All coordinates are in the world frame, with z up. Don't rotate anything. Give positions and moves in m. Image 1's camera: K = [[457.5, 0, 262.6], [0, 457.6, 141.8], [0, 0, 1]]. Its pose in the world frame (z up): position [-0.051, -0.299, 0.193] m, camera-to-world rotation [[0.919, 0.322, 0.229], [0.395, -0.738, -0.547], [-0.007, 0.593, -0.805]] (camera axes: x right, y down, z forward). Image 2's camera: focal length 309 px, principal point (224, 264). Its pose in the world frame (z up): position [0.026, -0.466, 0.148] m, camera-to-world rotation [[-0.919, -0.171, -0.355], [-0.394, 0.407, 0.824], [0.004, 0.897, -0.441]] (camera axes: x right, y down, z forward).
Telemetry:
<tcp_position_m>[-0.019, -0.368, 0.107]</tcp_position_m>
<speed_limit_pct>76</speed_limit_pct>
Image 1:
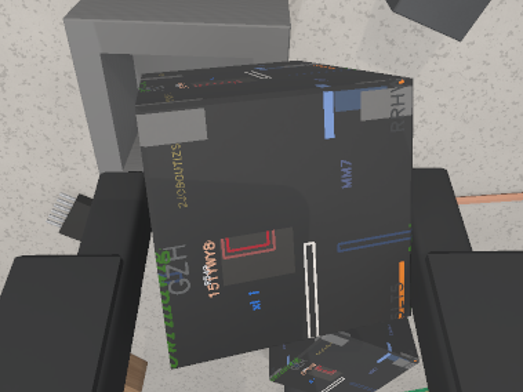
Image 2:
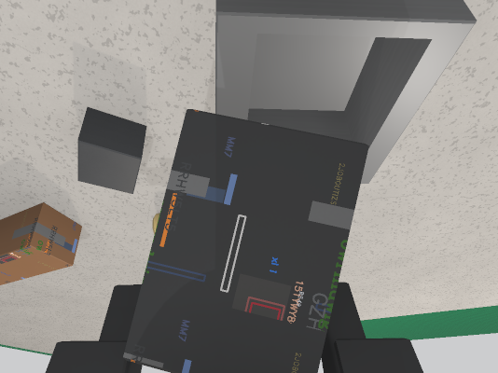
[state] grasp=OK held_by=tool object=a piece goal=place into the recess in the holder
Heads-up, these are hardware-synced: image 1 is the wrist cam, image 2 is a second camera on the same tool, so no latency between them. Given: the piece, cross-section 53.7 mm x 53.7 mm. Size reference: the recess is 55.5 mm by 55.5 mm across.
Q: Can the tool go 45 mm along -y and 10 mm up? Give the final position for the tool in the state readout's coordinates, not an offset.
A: [-0.019, -0.413, 0.117]

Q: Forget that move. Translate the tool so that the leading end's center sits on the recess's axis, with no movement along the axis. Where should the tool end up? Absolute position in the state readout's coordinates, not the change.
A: [-0.036, -0.380, 0.107]

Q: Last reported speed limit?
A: 76%
